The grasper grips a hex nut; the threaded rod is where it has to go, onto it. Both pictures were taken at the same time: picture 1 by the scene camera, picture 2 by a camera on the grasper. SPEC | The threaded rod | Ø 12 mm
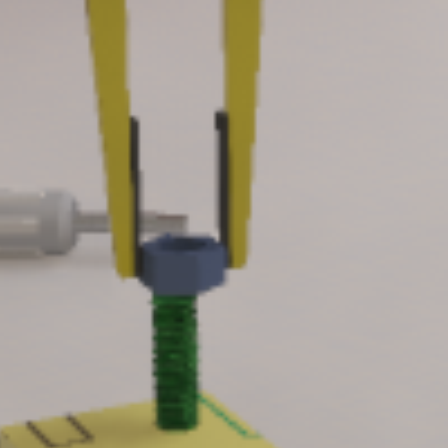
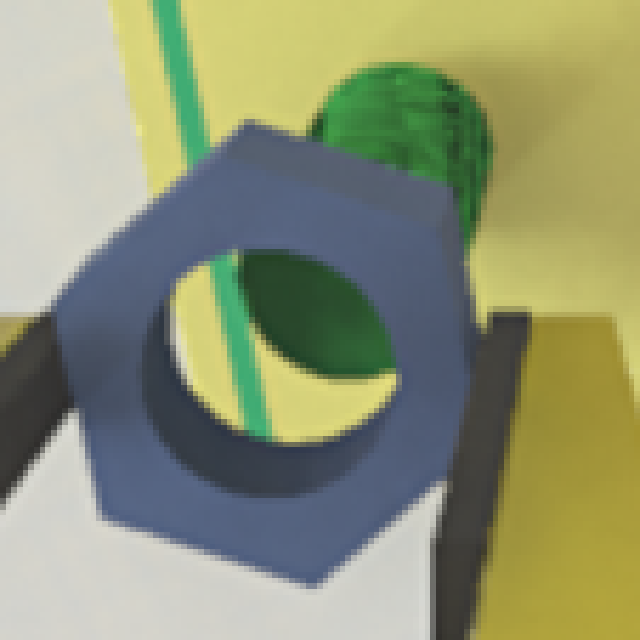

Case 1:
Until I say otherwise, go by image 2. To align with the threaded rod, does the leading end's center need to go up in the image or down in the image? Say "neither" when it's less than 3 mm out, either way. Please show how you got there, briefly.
Leading end at (292,323), threaded rod at (347,277)
Gap along the axis ≈ 2.3 mm
Pushed straight on, it lands at (297,312)
Its miss has a component of 35.3 px down in the image
Scale that way ≈ 18.59 px/mm
Offset = 35.3 / 18.59 = 1.9 mm
Answer: neither
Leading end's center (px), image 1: (182,283)
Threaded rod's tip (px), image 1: (174,295)
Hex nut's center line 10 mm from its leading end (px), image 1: (181,245)
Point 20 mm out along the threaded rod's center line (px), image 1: (171,219)
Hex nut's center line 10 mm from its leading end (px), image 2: (268,373)
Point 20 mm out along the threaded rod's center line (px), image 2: (304,377)
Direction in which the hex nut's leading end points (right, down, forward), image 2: [0.00, -0.13, 0.99]
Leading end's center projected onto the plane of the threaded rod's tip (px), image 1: (182,292)
